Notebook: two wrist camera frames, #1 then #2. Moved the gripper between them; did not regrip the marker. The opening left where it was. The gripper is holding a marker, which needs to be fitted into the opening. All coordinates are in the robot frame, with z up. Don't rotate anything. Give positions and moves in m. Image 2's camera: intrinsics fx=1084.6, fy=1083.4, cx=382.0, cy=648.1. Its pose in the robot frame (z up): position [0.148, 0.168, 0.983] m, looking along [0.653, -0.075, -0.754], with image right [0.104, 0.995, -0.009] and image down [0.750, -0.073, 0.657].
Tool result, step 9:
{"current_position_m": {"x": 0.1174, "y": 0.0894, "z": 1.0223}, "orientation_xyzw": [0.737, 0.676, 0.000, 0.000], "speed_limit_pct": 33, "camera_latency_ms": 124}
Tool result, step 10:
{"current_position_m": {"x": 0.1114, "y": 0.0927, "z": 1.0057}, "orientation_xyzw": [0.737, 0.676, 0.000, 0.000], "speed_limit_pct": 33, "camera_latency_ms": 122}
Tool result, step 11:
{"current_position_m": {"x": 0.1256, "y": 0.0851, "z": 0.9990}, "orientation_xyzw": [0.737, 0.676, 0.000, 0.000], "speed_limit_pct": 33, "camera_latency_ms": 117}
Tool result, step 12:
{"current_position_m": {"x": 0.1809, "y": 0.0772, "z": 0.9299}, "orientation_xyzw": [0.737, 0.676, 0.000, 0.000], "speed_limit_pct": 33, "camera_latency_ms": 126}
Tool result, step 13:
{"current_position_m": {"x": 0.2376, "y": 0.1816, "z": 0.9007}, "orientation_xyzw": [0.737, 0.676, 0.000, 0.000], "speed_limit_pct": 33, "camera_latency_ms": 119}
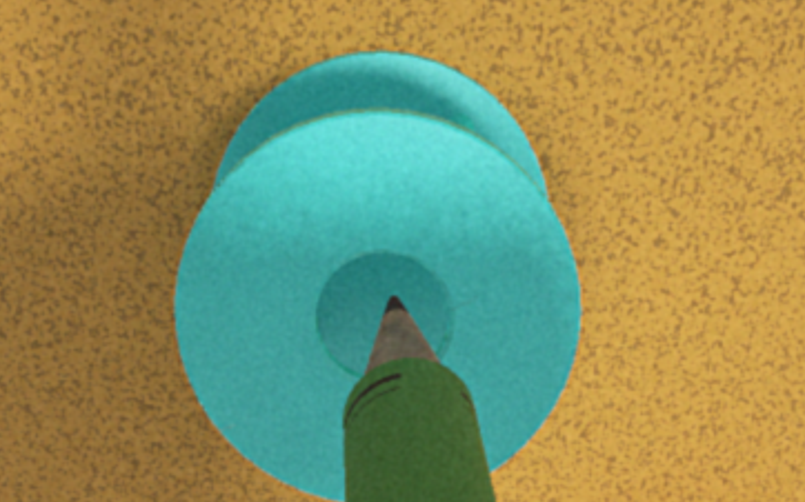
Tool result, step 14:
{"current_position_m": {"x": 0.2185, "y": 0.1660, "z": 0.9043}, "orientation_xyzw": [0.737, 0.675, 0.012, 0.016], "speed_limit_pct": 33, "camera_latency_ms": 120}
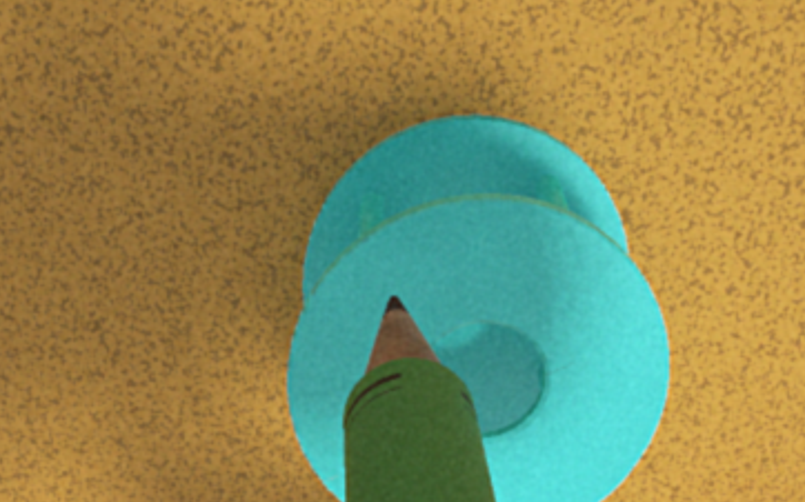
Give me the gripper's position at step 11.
{"x": 0.1256, "y": 0.0851, "z": 0.9990}
